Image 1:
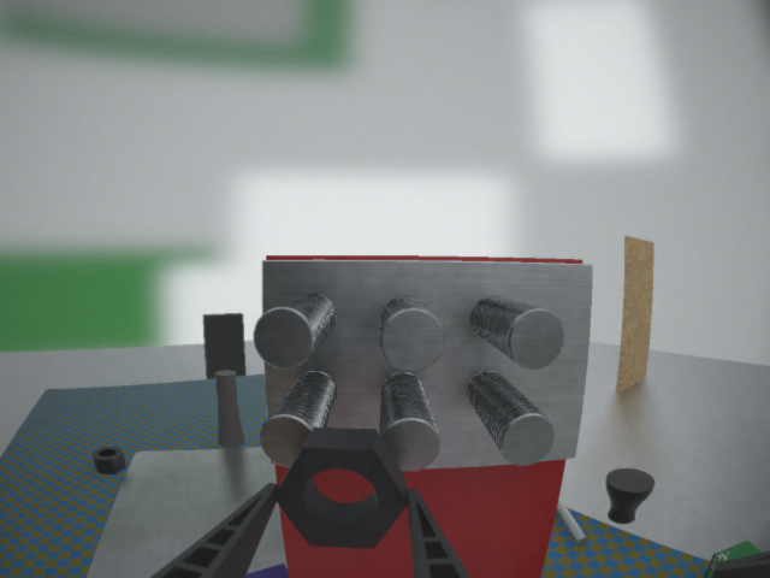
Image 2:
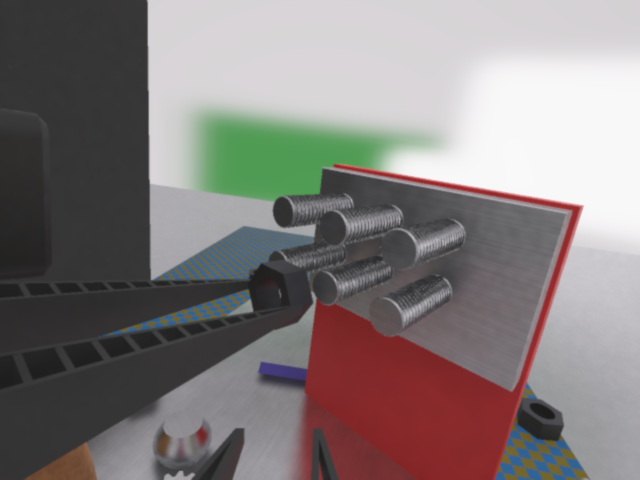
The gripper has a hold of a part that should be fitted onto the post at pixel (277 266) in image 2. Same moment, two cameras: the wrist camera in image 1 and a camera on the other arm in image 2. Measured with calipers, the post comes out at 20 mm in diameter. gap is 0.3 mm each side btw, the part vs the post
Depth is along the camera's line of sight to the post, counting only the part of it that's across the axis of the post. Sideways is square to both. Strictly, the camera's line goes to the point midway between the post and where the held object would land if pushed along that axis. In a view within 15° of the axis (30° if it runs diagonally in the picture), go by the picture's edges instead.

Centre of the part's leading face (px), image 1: (345,475)
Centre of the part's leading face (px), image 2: (290,290)
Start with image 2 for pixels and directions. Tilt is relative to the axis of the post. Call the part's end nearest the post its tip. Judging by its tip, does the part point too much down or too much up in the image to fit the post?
down
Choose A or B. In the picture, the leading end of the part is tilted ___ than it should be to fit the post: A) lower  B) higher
A
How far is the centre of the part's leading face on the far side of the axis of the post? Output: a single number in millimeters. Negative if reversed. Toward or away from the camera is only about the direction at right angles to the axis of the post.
-13
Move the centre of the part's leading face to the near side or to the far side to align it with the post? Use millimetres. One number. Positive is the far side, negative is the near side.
13
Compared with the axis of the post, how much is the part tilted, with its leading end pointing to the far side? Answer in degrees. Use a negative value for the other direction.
2
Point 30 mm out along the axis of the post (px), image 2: (236,275)
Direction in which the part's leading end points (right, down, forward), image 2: [0.66, -0.07, 0.75]
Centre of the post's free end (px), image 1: (287,442)
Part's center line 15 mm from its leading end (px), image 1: (340,498)
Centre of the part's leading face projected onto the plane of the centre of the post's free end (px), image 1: (347,467)
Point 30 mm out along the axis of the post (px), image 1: (261,489)
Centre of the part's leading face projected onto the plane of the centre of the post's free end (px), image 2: (297,288)
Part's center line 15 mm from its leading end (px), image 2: (271,295)
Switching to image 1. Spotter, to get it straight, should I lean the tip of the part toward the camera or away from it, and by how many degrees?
Toward the camera, 3°
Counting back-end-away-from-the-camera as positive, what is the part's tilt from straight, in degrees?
-3 degrees
